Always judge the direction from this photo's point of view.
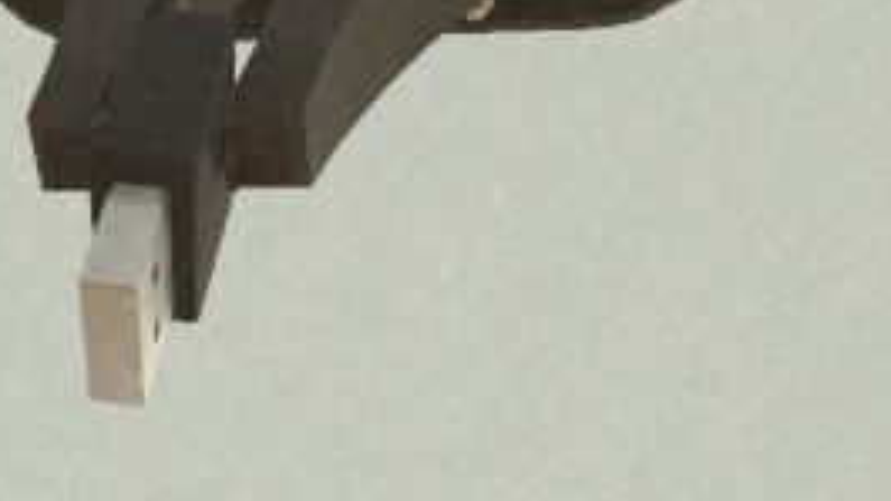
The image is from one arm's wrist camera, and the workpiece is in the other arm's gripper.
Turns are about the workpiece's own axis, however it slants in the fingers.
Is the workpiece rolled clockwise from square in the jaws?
Yes
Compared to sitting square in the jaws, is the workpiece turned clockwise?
Yes
